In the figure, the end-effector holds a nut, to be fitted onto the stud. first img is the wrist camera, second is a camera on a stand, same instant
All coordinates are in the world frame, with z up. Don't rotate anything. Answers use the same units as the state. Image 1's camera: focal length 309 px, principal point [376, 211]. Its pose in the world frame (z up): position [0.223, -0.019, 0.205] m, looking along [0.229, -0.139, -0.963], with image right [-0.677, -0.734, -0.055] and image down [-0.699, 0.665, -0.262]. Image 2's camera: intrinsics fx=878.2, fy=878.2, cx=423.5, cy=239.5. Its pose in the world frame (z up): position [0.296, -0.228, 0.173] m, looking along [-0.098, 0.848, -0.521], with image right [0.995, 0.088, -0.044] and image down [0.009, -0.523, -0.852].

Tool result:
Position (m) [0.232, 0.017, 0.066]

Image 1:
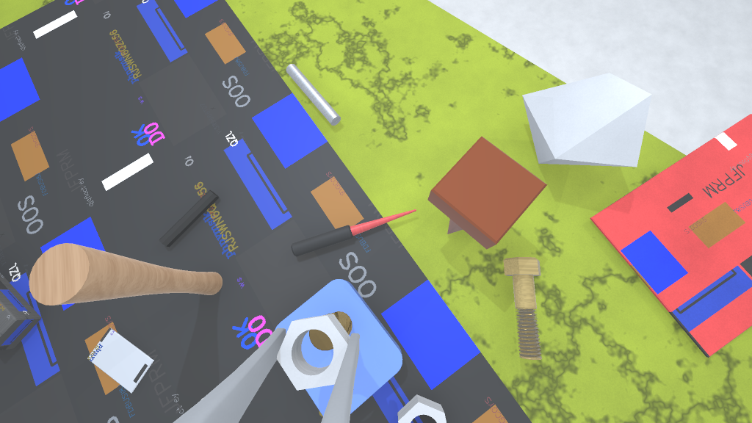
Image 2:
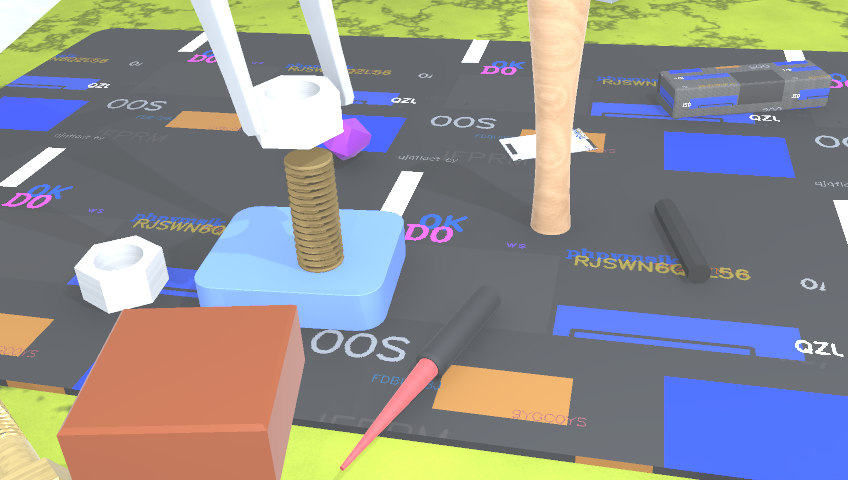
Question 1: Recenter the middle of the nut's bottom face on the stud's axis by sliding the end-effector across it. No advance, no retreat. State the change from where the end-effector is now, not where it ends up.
[0.003, -0.004, 0.000]
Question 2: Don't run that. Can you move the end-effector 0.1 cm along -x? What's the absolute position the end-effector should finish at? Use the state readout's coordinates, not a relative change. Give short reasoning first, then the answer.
Now at [0.232, 0.017, 0.066]
Move by [-0.001, 0.000, 0.000]
x: 0.232 - 0.001 = 0.231
y: 0.017 + 0.000 = 0.017
z: 0.066 + 0.000 = 0.066
Final answer: [0.231, 0.017, 0.066]
